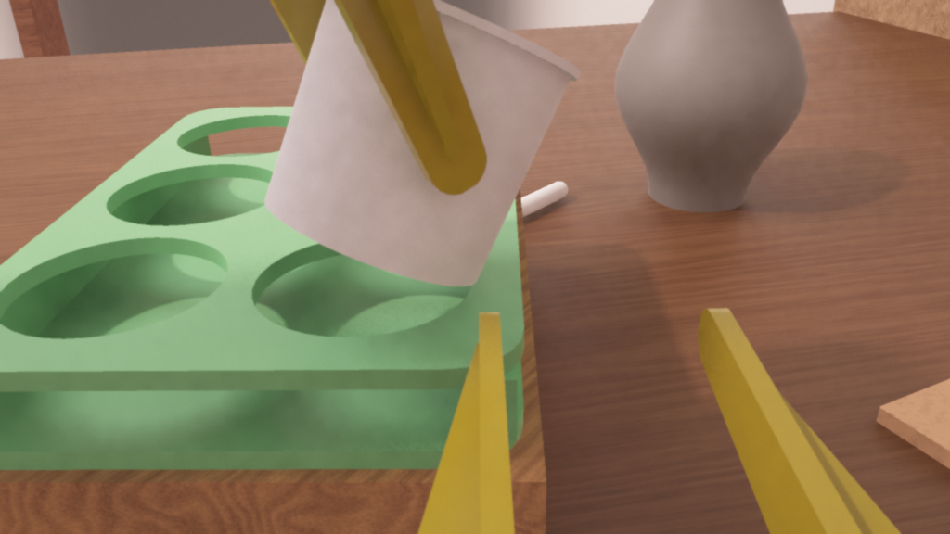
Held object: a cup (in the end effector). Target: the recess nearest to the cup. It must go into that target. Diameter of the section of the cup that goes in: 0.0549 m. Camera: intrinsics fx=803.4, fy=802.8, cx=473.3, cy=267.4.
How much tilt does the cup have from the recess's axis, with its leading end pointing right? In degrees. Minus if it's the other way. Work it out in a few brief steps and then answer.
Leading end at (373, 238)
50 mm back along its center line: (448, 43)
If it were straight, that would be at (356, 30)
The difference has a component of 93.8 px right
At about 4.41 px/mm, that's 93.8 / 4.41 = 21.3 mm
Its back end leans asin(21.3 / 50) = 25° that way, so its leading end points left
Final answer: -25
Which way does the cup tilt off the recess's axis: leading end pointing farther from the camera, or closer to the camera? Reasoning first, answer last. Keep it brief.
If it were straight, the cup would be seen about 66° from end-on
It's seen about 78° from end-on
Its back end leans 78 - 66 = 12° farther from the camera, so its leading end points closer to the camera
Final answer: closer
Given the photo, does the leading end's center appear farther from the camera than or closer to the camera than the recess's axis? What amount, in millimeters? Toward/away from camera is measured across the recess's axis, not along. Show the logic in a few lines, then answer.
Leading end at (373, 238), recess at (364, 280)
Gap along the axis ≈ 15.4 mm
Pushed straight in, it lands at (378, 293)
Its miss has a component of 14.7 px closer to the camera
Scale that way ≈ 1.77 px/mm
Offset = 14.7 / 1.77 = 8.3 mm
Final answer: 8.3 mm closer
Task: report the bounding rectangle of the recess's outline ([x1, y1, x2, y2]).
[252, 235, 472, 336]
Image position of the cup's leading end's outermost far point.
(363, 213)
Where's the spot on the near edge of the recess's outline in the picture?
(368, 336)
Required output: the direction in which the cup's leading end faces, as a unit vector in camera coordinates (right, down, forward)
[-0.38, 0.91, 0.19]
